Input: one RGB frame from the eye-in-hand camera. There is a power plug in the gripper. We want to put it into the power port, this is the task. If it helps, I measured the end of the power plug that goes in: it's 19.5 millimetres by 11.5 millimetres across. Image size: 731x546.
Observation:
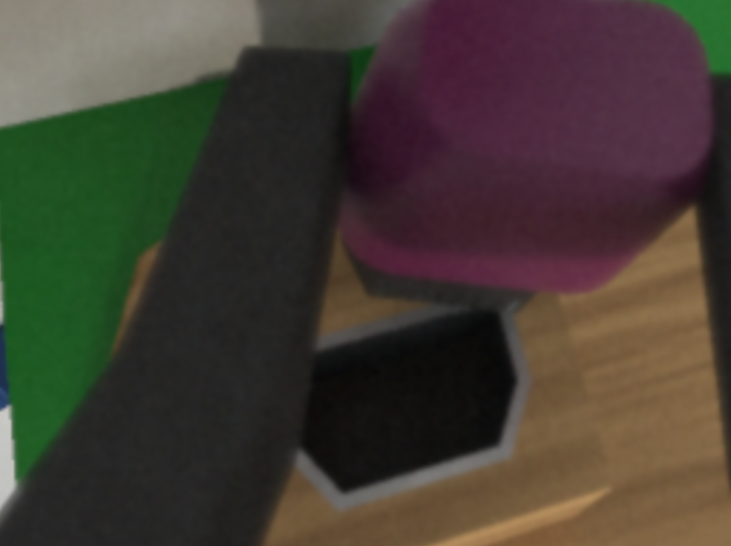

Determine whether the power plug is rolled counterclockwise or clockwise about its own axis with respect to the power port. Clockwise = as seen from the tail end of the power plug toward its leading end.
Clockwise
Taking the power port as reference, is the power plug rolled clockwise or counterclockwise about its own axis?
Clockwise
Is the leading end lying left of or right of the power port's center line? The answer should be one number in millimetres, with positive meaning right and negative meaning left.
3
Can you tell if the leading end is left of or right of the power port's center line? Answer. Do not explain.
Right
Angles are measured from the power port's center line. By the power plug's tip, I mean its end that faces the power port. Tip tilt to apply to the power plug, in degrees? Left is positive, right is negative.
-9.5°
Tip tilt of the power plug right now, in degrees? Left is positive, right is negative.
+9.5°
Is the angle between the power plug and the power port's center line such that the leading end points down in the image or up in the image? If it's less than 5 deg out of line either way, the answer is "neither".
neither
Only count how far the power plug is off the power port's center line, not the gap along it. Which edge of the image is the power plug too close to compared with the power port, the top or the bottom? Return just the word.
top
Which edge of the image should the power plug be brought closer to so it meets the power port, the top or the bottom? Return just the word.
bottom
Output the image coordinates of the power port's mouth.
(406, 397)
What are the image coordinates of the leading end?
(446, 241)
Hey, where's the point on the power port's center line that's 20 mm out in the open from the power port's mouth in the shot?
(418, 348)
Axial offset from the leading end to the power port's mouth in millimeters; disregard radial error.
Can't tell exactly from nearly end-on: about 0 to 12 mm. A look from the side would settle it.
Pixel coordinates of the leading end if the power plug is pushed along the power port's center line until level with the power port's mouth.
(444, 249)
